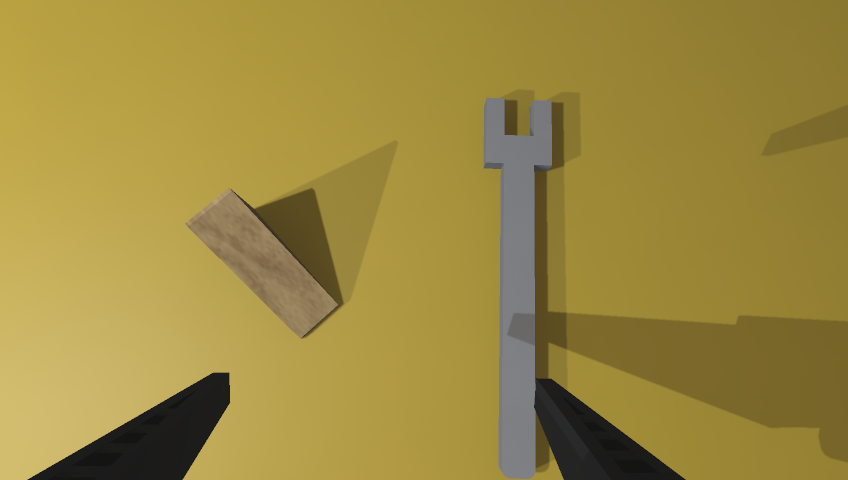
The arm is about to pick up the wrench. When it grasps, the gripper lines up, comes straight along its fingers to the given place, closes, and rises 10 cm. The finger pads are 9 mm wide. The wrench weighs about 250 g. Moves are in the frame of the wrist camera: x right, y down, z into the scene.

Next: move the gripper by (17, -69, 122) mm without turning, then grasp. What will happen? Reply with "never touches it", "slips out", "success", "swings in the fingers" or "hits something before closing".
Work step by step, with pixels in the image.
Open fingertips: (354, 183) and (517, 188)
Their height above the table: 9 mm
Way in: a finger hits the wrench at (517, 196).
Answer: hits something before closing
